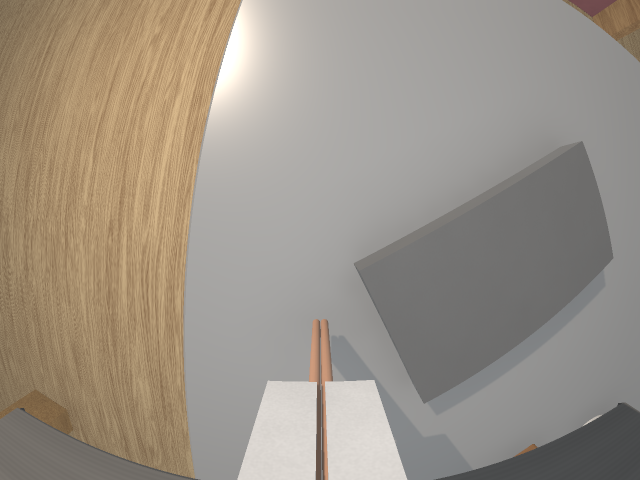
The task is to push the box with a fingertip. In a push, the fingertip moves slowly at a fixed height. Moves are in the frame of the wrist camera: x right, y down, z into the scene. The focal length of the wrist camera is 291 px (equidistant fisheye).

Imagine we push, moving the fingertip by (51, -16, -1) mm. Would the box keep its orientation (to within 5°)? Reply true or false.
true
